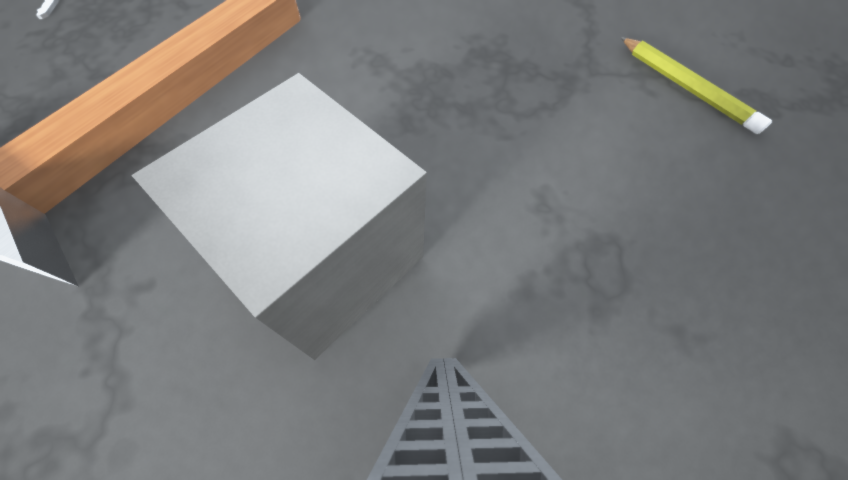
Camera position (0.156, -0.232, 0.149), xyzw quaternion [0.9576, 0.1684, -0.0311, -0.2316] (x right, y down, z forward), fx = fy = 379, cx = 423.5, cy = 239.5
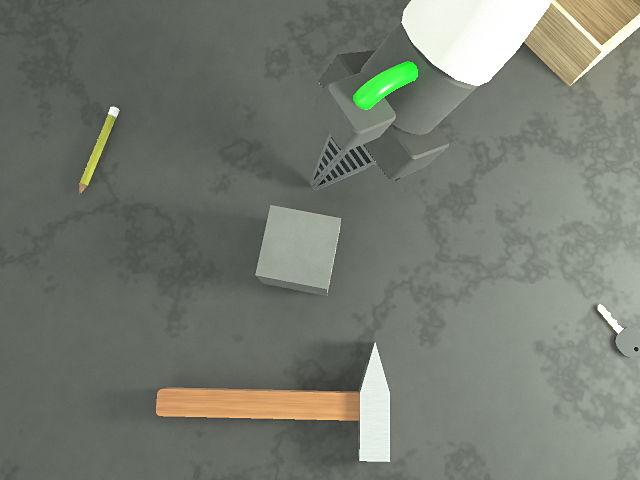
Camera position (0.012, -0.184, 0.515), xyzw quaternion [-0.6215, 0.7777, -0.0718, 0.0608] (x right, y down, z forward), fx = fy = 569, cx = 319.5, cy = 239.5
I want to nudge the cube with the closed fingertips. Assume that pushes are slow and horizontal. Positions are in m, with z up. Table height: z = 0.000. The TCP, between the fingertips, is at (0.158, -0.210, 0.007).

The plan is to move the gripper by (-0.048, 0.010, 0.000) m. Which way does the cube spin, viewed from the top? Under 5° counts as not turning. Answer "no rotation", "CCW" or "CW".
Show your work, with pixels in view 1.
The push goes from (443, 370) to (332, 301).
In view 1, it goes mostly left.
The center of mass is at (307, 224). Projected to the push's height, it's at (321, 251).
The push's line passes below the center of mass.
Pushing left, below the center of mass, turns it clockwise.
Answer: CW
